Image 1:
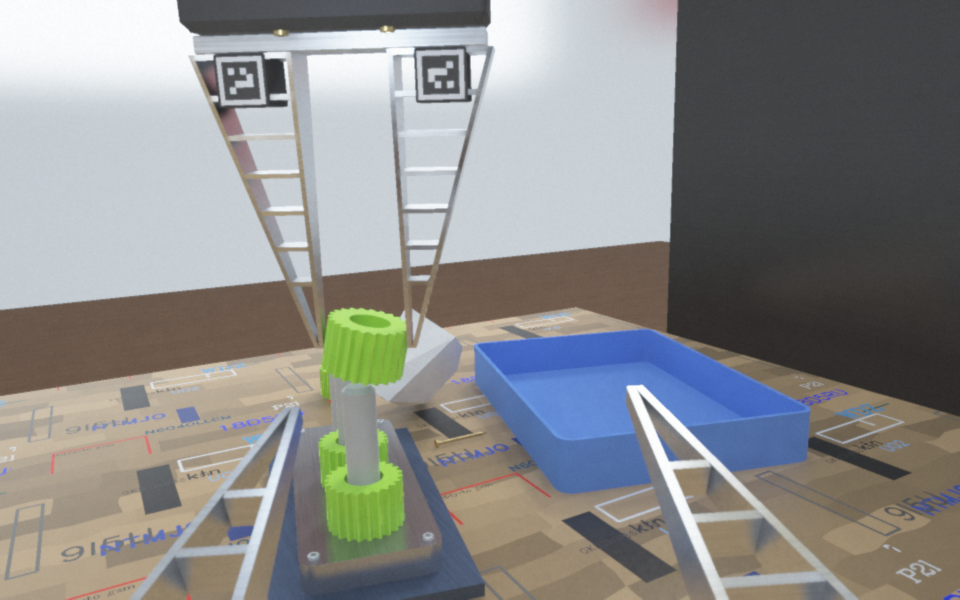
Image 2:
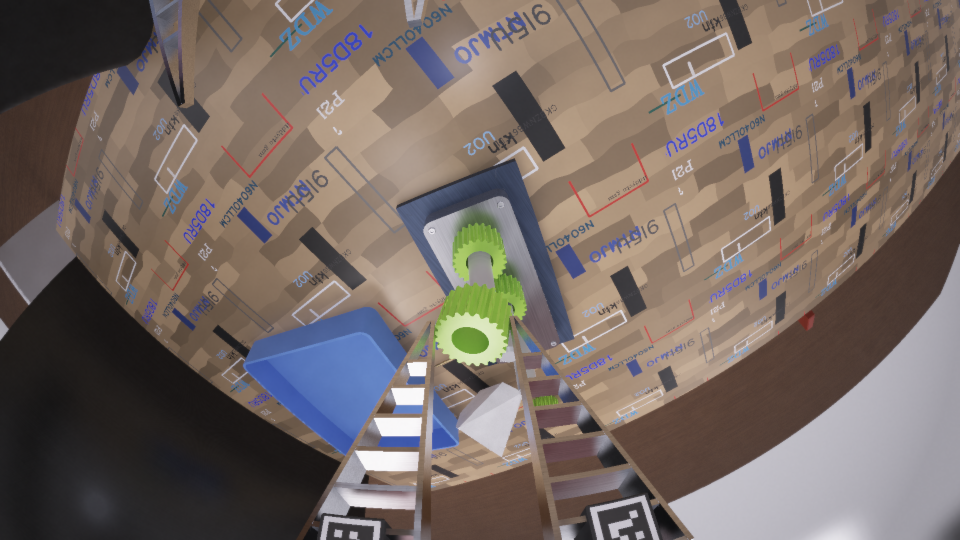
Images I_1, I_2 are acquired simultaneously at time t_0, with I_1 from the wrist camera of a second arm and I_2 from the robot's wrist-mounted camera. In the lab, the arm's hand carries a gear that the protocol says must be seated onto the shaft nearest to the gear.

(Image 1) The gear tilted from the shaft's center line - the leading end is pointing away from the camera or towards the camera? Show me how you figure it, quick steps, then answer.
Leading end at [362, 369]
10 mm back along its center line: [366, 345]
If it were straight, that would be at [360, 344]
The difference has a component of 0.5 px towards the camera
At about 0.68 px/mm, that's 0.5 / 0.68 = 0.7 mm
Its tail end leans asin(0.7 / 10) = 4° that way, so its leading end points away from the camera
Answer: away
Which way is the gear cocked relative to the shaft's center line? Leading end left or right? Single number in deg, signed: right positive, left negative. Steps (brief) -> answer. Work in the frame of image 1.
Leading end at [362, 369]
10 mm back along its center line: [366, 345]
If it were straight, that would be at [360, 344]
The difference has a component of 5.4 px right
At about 2.69 px/mm, that's 5.4 / 2.69 = 2.0 mm
Its tail end leans asin(2.0 / 10) = 12° that way, so its leading end points left
Answer: -12
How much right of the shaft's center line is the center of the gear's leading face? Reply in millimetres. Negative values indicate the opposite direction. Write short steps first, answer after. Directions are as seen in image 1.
Leading end at [362, 369], shaft at [358, 385]
Gap along the axis ≈ 8.1 mm
Pushed straight on, it lands at [363, 389]
Its miss has a component of 4.9 px right
Scale that way ≈ 2.63 px/mm
Offset = 4.9 / 2.63 = 1.9 mm
Answer: 1.9
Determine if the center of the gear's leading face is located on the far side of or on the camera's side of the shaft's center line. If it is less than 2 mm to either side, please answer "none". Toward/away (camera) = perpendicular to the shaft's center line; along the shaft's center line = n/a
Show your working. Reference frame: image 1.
Image 1: leading end at [362, 369], shaft at [358, 385]
Image 2: leading end at [477, 310], shaft at [484, 307]
Let g be the gap along the axis, d the offset away from image 1's camera, and s the offset to the right in image 1
s ≈ 1.9 mm
In image 1 it looks 5.7 mm out along the axis: 0.95 g + 0.31 d = 5.7
In image 2 it looks 1.0 mm out along the axis: 0.66 g + 0.74 d + 0.14 s = 1.0
Solving: g = 8.0 mm, d = -6.1 mm
Answer: camera's side
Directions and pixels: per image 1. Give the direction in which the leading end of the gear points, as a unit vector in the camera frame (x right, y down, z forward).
[-0.19, 0.95, 0.24]
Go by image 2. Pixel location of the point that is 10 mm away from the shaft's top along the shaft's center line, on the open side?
[485, 322]
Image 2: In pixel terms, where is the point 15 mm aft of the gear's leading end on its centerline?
[471, 333]
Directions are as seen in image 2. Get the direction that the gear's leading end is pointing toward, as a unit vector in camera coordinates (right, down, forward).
[0.16, -0.55, 0.82]
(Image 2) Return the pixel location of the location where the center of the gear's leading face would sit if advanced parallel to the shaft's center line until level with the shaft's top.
[476, 299]
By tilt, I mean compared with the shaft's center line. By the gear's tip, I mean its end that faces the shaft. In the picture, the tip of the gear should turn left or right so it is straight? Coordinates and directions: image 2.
left
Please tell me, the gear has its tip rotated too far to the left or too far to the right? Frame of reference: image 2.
Too far to the right.
